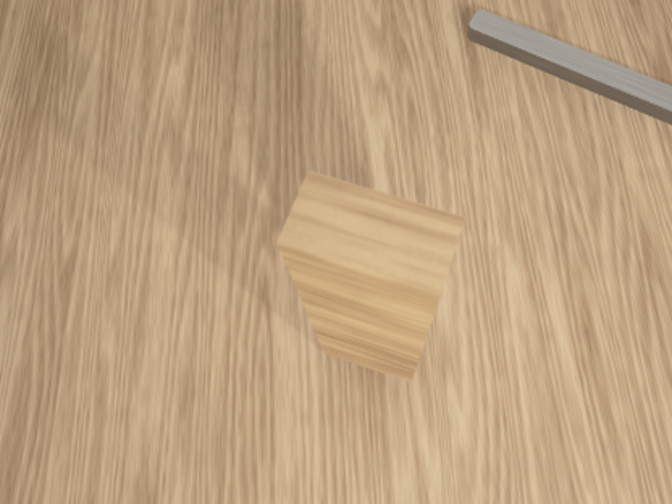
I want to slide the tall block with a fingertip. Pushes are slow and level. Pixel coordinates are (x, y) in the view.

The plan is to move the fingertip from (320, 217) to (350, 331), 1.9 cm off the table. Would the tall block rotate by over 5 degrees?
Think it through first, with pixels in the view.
In the view, it goes mostly down.
The center of mass is at (373, 305). Projected to the push's height, it's at (374, 334).
The push's line passes left of the center of mass.
Pushing down, left of the center of mass, turns it counterclockwise.
Answer: Yes.
